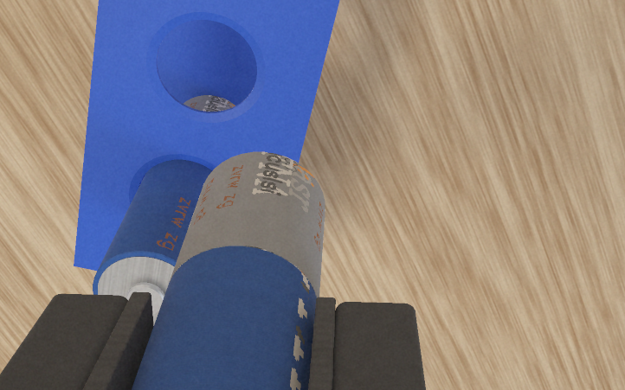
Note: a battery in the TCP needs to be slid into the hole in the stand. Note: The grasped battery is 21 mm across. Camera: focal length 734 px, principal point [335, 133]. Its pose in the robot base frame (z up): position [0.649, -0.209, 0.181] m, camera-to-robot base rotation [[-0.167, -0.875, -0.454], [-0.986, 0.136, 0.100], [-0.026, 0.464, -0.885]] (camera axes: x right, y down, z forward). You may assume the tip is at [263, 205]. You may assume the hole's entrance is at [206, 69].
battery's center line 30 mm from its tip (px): [237, 330]
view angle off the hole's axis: 25°
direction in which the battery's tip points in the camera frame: [0.03, -0.46, 0.89]
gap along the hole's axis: 39 mm
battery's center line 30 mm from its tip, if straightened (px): [237, 330]
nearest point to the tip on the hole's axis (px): [162, 162]
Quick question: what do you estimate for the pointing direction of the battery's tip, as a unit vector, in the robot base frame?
[0.00, 0.00, -1.00]
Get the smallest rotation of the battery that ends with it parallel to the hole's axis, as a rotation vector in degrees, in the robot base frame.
[0, 0, 0]
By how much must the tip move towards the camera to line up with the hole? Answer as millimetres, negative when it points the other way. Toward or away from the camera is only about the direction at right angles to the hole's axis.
+2
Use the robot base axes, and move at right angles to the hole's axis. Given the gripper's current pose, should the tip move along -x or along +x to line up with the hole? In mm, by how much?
+x, 11 mm
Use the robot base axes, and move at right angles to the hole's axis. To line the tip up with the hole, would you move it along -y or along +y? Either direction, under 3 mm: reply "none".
+y
